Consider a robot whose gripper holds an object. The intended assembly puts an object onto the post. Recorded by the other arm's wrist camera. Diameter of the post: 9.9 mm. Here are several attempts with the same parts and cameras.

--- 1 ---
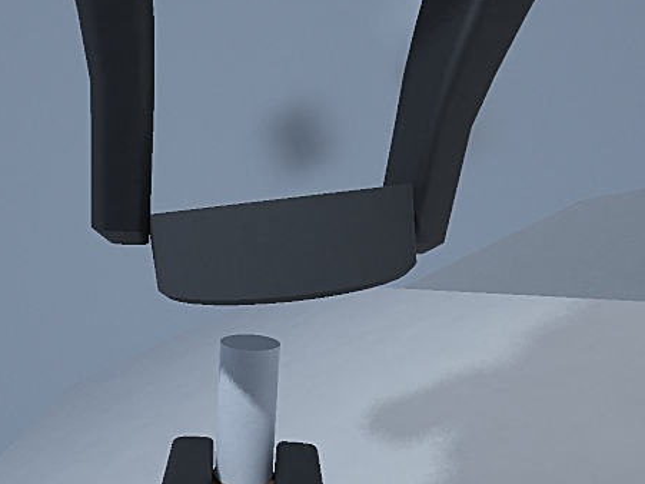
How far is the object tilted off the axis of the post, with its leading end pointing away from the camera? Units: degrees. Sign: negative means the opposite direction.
3

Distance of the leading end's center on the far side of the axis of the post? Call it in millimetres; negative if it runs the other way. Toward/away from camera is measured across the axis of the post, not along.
-9.7

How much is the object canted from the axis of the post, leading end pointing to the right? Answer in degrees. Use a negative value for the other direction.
9

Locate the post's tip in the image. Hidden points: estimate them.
x=250, y=341

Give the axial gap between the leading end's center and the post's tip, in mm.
12.4 mm

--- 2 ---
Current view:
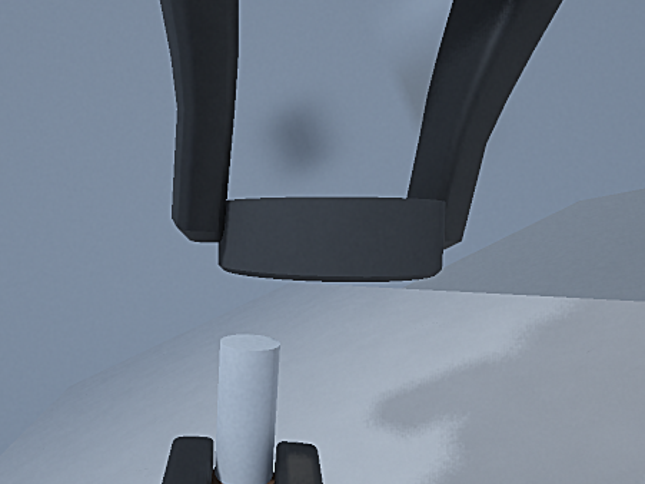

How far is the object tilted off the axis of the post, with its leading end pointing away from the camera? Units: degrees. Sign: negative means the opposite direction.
0

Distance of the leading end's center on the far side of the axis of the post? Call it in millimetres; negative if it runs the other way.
1.7

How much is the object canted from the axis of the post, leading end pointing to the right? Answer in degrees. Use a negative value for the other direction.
2

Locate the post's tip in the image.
x=250, y=341

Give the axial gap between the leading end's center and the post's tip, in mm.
12.6 mm

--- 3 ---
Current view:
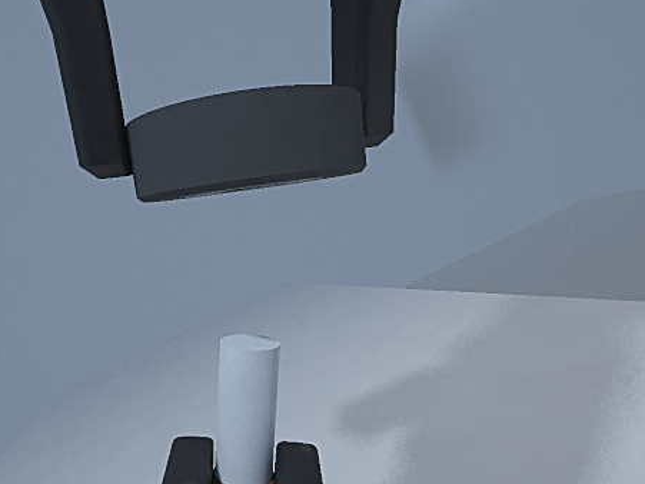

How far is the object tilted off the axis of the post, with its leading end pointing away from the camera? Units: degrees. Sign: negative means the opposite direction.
3

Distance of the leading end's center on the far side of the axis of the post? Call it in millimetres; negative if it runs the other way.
-1.6

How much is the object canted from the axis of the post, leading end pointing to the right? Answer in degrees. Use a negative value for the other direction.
11

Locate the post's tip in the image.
x=250, y=341

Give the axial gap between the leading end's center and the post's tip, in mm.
24.9 mm
